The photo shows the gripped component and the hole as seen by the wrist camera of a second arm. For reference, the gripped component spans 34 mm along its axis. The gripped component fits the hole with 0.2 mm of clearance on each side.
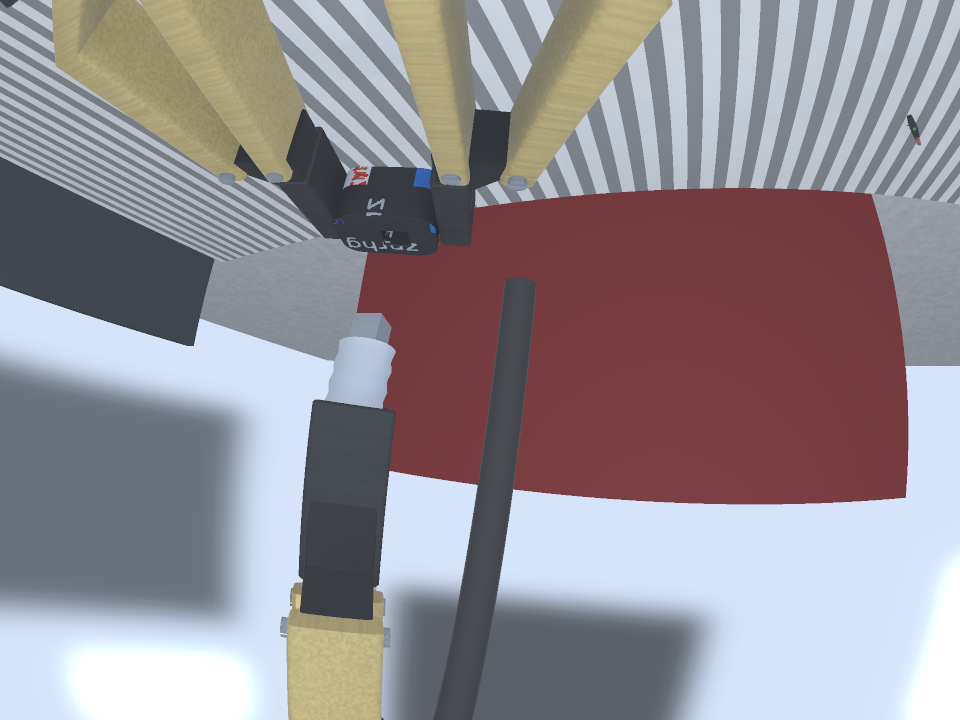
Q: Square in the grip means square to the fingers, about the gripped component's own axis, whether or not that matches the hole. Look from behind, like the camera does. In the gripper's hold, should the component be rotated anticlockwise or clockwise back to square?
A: It should be rotated clockwise by 27 degrees.

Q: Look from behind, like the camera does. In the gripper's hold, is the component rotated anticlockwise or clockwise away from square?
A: It's rotated anticlockwise by 27 degrees.

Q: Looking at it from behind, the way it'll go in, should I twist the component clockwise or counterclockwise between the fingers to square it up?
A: clockwise

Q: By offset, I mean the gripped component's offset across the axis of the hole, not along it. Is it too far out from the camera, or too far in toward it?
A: Too far in toward the camera, 5 mm.

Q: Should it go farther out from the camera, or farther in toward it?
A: Farther out from the camera, 5 mm.

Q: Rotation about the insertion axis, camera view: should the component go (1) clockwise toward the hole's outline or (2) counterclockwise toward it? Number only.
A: 1

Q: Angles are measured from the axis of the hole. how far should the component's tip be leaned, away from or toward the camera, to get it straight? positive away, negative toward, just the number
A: -8°

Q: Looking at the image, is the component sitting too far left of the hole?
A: Yes

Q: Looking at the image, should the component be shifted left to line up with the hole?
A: No

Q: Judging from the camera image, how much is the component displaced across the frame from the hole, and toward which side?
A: 2 mm toward the left

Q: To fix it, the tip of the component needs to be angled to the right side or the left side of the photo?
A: It needs to be angled to the left side.

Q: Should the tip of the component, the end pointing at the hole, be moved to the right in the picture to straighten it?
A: No
